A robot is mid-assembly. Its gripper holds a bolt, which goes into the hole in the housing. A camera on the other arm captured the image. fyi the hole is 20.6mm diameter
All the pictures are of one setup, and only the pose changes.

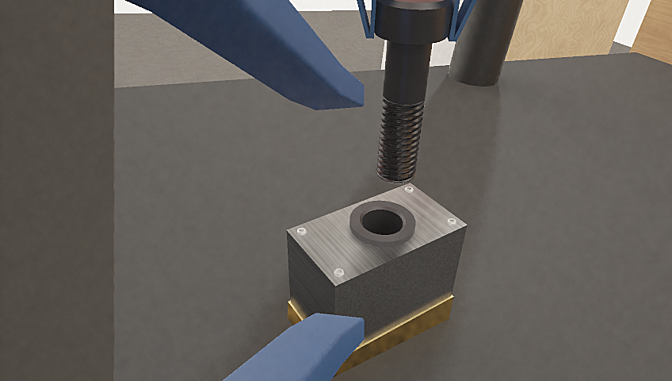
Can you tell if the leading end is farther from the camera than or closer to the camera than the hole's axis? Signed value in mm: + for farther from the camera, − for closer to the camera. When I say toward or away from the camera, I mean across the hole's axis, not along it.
18.0

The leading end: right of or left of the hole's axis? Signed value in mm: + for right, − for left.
4.2

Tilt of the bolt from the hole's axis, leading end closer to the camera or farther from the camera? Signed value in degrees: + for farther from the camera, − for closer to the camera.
0

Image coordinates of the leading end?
(395, 173)

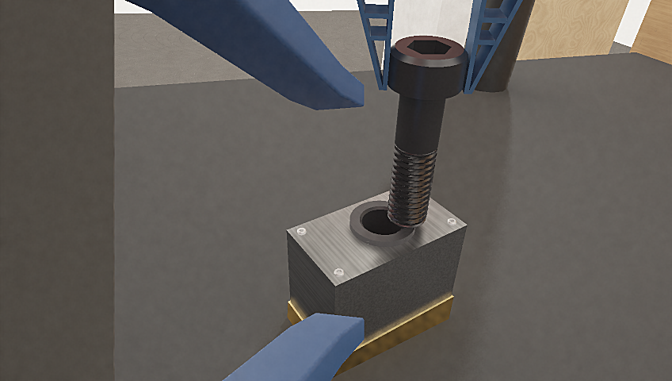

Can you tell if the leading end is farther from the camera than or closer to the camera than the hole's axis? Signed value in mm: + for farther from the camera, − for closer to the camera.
4.1

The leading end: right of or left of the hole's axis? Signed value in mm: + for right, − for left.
11.6

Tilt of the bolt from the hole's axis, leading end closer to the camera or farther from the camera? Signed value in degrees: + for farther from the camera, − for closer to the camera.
1

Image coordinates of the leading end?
(406, 216)

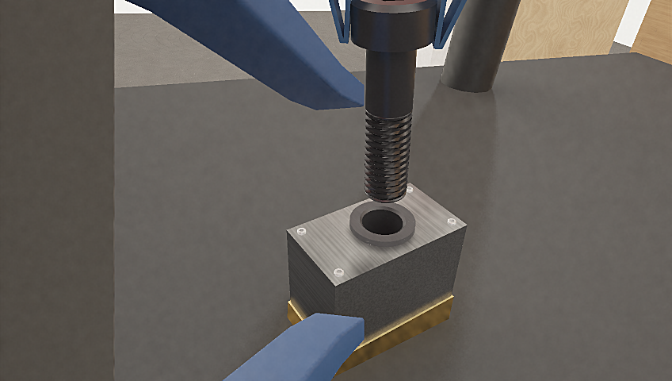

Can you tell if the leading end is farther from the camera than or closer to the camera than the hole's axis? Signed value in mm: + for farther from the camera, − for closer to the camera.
-6.5

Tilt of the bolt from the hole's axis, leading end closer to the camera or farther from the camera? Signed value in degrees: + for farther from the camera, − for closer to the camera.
1

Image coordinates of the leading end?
(385, 191)

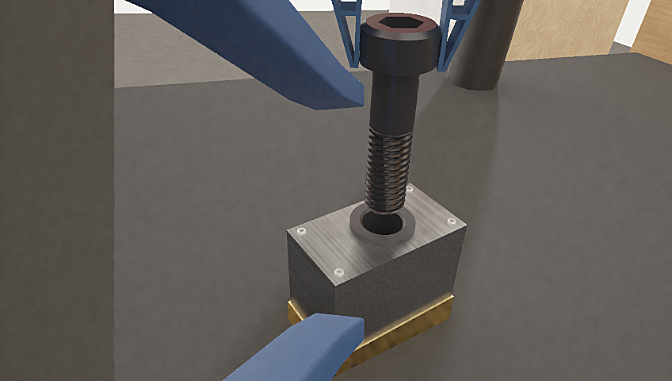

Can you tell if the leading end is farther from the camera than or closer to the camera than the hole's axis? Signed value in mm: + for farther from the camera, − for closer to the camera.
0.0

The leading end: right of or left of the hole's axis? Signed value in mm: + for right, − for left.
0.0

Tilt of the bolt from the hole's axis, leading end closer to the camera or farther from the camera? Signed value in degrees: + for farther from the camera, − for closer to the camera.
0

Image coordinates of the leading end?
(384, 203)

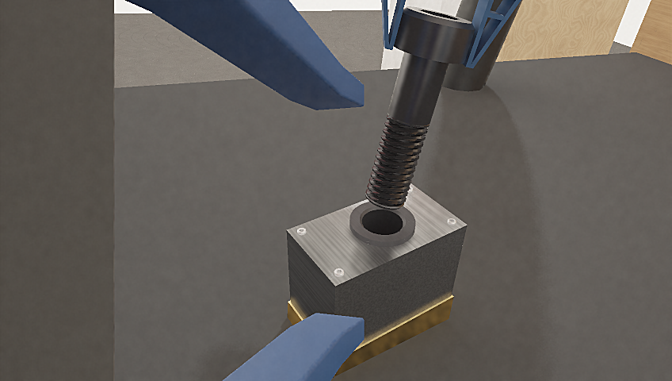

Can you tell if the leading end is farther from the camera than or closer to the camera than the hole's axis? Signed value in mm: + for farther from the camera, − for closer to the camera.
-0.3

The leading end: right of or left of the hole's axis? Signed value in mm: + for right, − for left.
0.0

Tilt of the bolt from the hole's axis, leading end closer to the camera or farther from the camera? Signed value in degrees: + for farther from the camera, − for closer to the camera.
-10

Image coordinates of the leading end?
(384, 200)

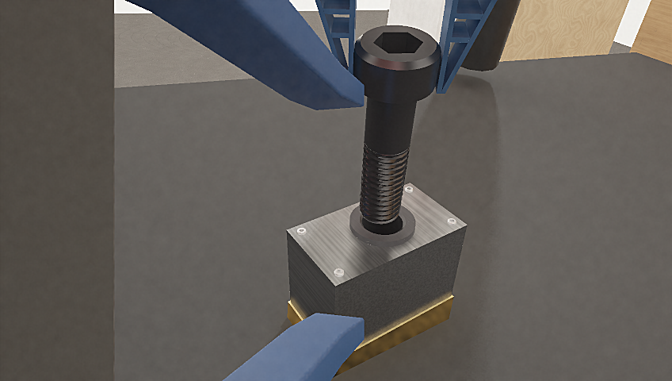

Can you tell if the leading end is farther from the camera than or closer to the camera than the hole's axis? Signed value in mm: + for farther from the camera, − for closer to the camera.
-4.4

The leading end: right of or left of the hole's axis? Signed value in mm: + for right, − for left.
-2.0

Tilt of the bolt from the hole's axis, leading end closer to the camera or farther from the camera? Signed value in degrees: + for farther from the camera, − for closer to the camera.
9

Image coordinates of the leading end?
(379, 209)
